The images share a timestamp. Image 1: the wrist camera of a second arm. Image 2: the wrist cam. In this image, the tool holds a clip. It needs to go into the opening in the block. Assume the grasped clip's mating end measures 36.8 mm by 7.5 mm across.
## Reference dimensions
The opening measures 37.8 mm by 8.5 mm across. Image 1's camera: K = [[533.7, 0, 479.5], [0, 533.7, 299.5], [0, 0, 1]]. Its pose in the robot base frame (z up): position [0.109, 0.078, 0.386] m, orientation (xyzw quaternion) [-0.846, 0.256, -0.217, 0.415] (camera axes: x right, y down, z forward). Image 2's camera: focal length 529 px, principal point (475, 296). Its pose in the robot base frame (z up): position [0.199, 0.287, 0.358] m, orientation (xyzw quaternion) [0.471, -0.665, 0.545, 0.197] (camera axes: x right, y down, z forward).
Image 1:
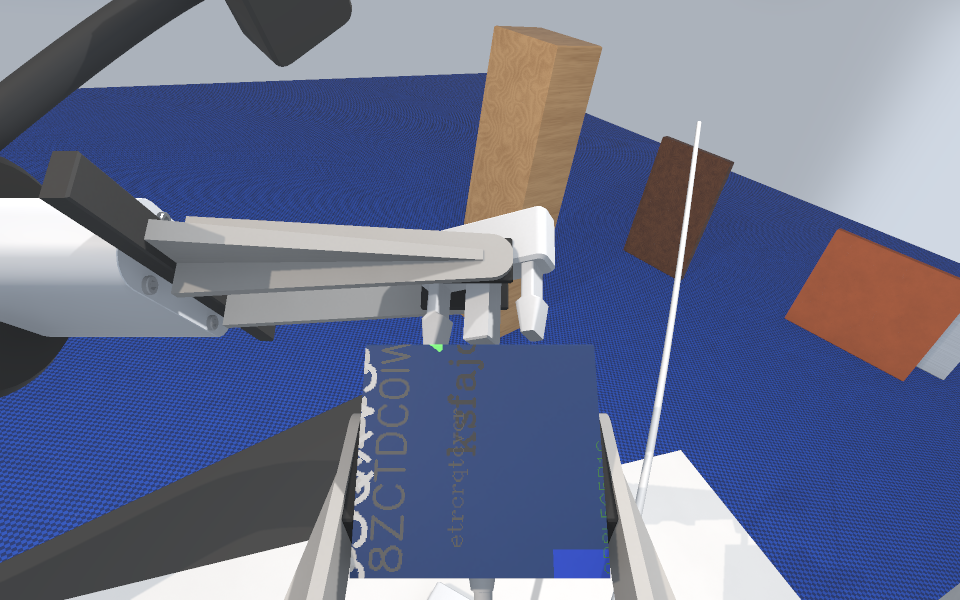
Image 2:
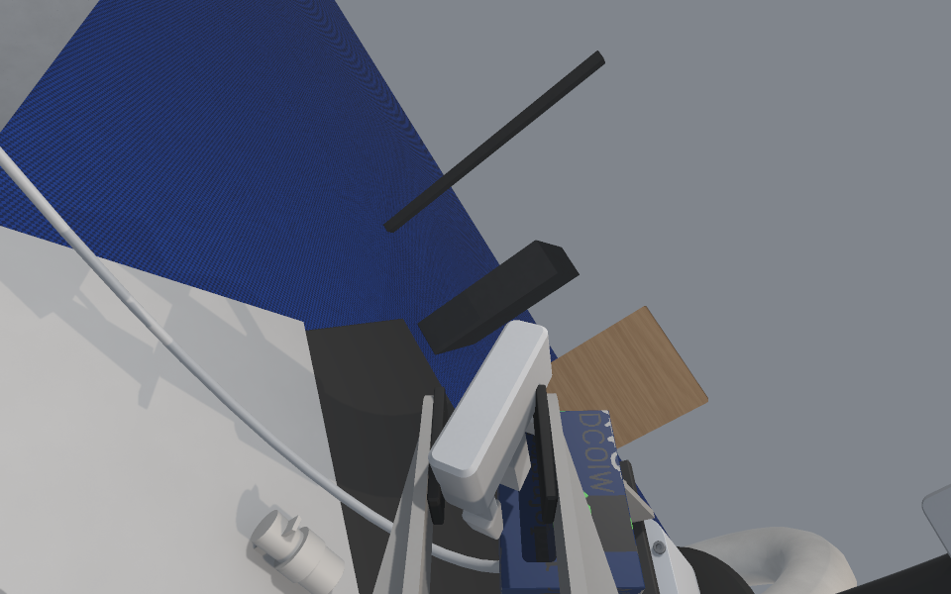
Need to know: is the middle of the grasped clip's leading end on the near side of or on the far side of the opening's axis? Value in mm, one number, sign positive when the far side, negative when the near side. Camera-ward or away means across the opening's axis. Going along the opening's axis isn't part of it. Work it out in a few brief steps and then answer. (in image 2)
Image 2: leading end at (512, 474), opening at (533, 487)
Image 1: leading end at (481, 343), opening at (481, 367)
Let g be the gap along the axis, d the offset away from image 2's camera, and s the offset to the right in image 2
s ≈ -5.9 mm
In image 2 it looks 2.3 mm out along the axis: 0.42 g + 0.9 d + 0.04 s = 2.3
In image 1 it looks 6.5 mm out along the axis: 0.98 g + 0.03 d + 0.2 s = 6.5
Solving: g = 7.9 mm, d = -0.9 mm
Final answer: -0.9
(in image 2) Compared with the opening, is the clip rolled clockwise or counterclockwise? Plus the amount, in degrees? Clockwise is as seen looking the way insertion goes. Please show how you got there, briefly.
Across its leading end, its midline runs from (499, 469) to (525, 479)
Matched to the opening, that would run from (497, 475) to (526, 473)
So it's rolled about 27° clockwise
Final answer: Clockwise, 27°
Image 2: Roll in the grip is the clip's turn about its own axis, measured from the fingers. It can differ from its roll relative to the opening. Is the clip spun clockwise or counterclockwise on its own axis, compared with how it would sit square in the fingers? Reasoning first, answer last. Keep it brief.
Across its leading end, its midline runs from (499, 469) to (525, 479)
Square in the fingers, that would run from (497, 475) to (526, 473)
So it's rolled about 27° clockwise
Final answer: Clockwise
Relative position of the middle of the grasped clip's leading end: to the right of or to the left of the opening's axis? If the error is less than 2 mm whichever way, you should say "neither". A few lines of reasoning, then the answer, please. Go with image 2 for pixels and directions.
Leading end at (512, 474), opening at (533, 487)
Gap along the axis ≈ 7.9 mm
Pushed straight in, it lands at (511, 488)
Its miss has a component of 22.1 px left
Scale that way ≈ 3.75 px/mm
Offset = 22.1 / 3.75 = 5.9 mm
Final answer: Left
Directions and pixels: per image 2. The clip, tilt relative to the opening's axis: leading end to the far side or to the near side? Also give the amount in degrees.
Near side, 1°
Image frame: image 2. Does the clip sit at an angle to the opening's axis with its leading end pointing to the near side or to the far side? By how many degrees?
Near side, 1°
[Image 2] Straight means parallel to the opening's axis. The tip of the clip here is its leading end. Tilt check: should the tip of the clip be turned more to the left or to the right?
left
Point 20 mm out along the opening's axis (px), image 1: (481, 293)
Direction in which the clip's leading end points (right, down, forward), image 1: [-0.04, 0.90, -0.44]
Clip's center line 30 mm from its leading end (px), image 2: (496, 406)
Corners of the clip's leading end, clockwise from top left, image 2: (524, 418), (549, 427), (497, 540), (470, 527)
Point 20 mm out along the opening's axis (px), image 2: (537, 450)
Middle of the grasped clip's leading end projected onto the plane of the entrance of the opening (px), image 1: (481, 372)
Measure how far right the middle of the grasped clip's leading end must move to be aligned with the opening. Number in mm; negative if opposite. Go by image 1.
0.1
